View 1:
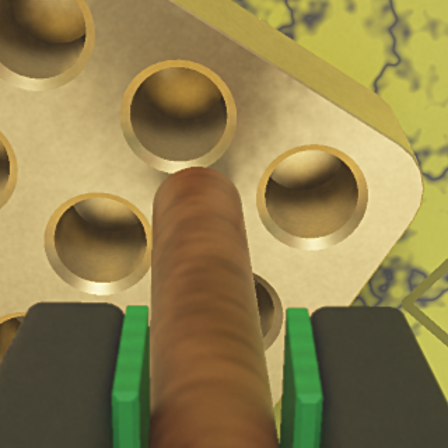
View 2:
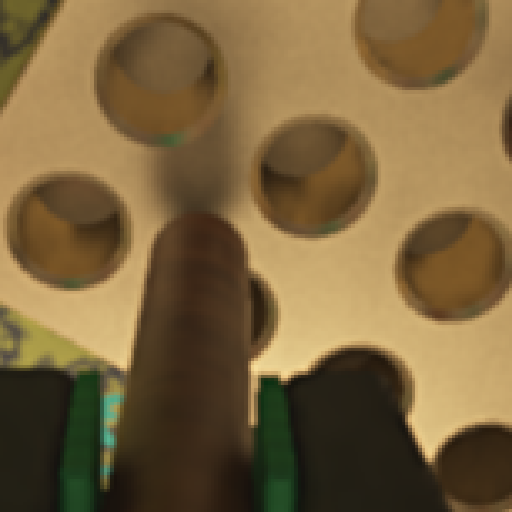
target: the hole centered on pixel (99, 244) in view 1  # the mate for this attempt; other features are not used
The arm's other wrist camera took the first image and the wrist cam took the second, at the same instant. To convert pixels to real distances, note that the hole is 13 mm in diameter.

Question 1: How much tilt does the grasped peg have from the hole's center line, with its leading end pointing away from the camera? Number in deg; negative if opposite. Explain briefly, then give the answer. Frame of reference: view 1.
If it were straight, the grasped peg would be seen about 21° from end-on
It's seen about 23° from end-on
Its back end leans 23 - 21 = 2° away from the camera, so its leading end points toward the camera
So: -2
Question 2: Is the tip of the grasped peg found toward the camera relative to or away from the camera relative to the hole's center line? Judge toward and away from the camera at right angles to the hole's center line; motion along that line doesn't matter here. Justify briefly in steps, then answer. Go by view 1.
View 1: leading end at [197, 208], hole at [99, 244]
View 2: leading end at [199, 260], hole at [314, 177]
Let g be the gap along the axis, d the offset away from view 1's camera, and s the offset to the right in view 1
s ≈ 12.4 mm
In view 1 it looks -7.6 mm out along the axis: 0.4 g + 0.91 d - 0.09 s = -7.6
In view 2 it looks 5.0 mm out along the axis: 0.32 g - 0.84 d - 0.45 s = 5.0
Solving: g = 6.7 mm, d = -10.1 mm
So: Toward
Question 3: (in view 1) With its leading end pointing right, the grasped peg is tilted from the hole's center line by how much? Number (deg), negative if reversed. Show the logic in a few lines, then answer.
Leading end at [197, 208]
50 mm back along its center line: [211, 417]
If it were straight, that would be at [189, 404]
The difference has a component of 24.3 px right
At about 10.67 px/mm, that's 24.3 / 10.67 = 2.3 mm
Its back end leans asin(2.3 / 50) = 3° that way, so its leading end points left
So: -3
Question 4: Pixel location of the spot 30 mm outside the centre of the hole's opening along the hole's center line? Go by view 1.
[76, 345]
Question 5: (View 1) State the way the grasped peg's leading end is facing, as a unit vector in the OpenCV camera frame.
[-0.07, -0.49, 0.87]
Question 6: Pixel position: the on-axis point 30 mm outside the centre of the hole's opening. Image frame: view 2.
[342, 270]
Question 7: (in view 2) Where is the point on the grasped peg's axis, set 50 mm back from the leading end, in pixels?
[182, 462]
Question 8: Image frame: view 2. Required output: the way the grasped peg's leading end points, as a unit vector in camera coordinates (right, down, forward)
[0.01, -0.44, 0.90]
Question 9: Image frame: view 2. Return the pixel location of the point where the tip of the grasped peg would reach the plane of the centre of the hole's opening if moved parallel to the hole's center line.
[198, 240]
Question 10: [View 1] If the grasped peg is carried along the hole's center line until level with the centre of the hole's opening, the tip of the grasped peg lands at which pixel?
[198, 191]
